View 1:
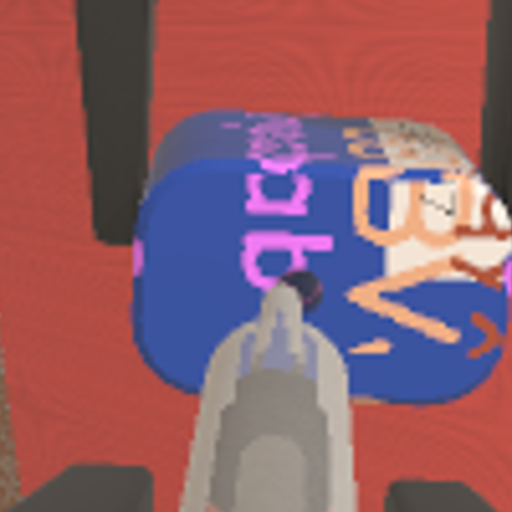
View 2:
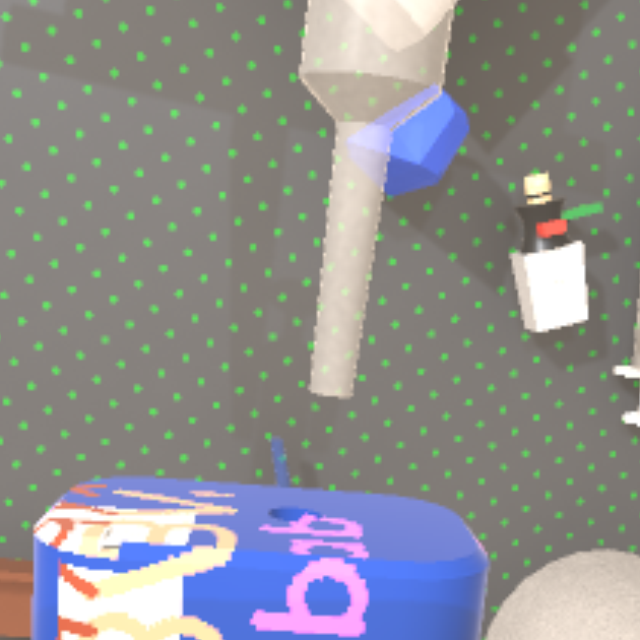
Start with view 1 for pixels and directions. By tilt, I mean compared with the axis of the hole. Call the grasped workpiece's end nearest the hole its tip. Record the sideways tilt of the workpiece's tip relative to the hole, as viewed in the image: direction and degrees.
Right, 3°
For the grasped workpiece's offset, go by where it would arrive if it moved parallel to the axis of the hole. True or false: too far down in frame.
False
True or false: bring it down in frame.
True
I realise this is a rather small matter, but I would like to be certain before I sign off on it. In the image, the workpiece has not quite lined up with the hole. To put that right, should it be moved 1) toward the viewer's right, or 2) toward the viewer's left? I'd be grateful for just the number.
1
